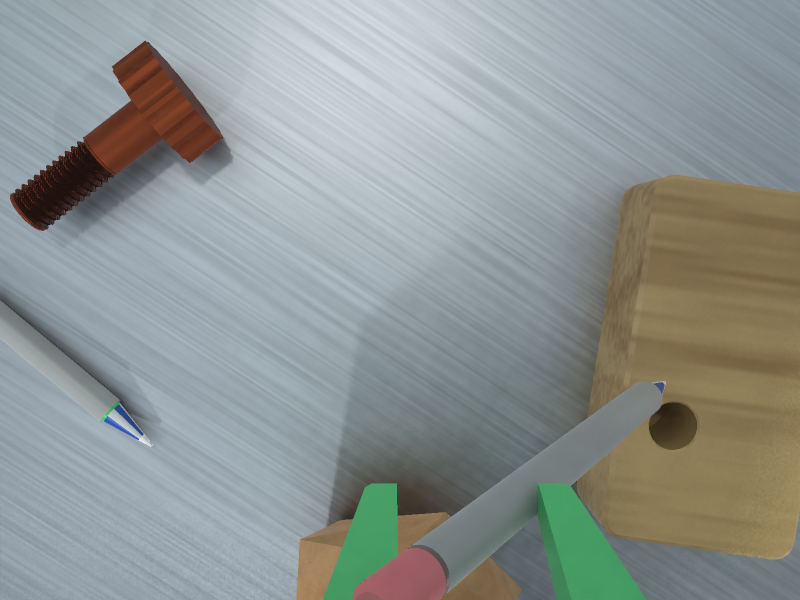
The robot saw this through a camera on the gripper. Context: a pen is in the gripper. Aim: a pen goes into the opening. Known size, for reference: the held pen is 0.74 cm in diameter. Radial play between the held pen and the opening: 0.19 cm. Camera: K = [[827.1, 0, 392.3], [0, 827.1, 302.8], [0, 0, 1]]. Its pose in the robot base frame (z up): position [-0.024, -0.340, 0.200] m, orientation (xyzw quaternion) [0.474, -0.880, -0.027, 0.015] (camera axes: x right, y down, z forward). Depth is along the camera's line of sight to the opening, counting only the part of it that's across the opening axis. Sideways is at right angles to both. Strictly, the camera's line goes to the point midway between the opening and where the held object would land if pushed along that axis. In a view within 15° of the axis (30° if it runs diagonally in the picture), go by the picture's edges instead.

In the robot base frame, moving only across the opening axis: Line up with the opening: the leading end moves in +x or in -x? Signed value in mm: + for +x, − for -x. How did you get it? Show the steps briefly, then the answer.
Move down in the image ≈ 8.0 mm, along [-0.47, 0.88, 0.00]
Move away from the camera ≈ 7.2 mm, along [-0.88, -0.47, 0.00]
x: 8.0 × -0.47 + 7.2 × -0.88 = -10.1 mm
So: -10.1
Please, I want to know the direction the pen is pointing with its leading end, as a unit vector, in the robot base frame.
[-0.22, -0.52, -0.82]
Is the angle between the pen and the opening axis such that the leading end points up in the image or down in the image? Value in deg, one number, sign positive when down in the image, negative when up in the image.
-21
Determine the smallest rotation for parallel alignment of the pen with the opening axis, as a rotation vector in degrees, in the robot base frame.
[32, -13, 0]
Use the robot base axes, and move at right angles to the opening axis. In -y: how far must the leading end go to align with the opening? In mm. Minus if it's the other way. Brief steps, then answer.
Move down in the image ≈ 8.0 mm, along [-0.47, 0.88, 0.00]
Move away from the camera ≈ 7.2 mm, along [-0.88, -0.47, 0.00]
y: 8.0 × 0.88 + 7.2 × -0.47 = 3.7 mm
So: -3.7
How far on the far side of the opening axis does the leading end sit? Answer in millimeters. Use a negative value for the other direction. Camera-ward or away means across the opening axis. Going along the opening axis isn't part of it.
-7.2
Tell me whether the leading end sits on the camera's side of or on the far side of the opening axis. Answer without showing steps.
camera's side
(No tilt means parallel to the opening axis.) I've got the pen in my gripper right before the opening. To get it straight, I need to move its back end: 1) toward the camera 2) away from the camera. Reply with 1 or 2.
2
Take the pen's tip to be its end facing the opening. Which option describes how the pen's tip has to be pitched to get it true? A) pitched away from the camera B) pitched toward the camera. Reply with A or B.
B
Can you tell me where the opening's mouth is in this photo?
x=673, y=426
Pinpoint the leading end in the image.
x=664, y=382
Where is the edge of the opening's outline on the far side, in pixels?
x=694, y=438
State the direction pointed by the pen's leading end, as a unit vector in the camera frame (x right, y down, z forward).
[0.56, -0.15, 0.81]
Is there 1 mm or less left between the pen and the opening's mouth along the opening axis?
yes
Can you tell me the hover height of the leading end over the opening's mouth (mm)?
0.4 mm
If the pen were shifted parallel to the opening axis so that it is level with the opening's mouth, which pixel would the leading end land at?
x=664, y=382
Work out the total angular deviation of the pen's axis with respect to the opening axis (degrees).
35 deg
